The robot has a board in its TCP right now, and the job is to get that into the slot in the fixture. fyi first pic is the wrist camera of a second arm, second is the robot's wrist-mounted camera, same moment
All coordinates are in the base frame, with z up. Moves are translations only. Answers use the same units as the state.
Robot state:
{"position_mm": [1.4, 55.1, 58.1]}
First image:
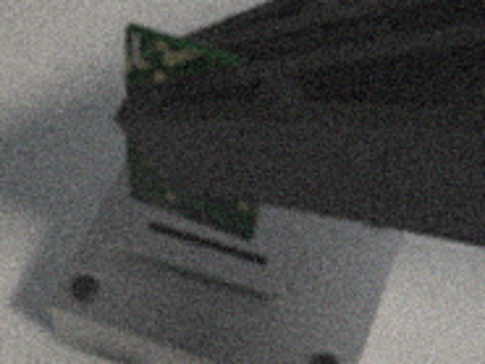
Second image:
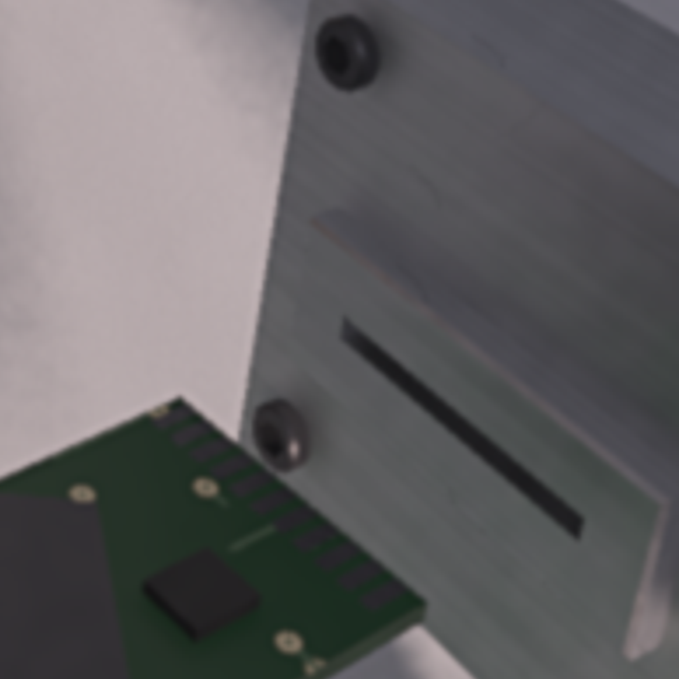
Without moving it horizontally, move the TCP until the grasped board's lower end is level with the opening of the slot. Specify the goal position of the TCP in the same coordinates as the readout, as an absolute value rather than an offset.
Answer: [1.4, 55.1, 45.5]
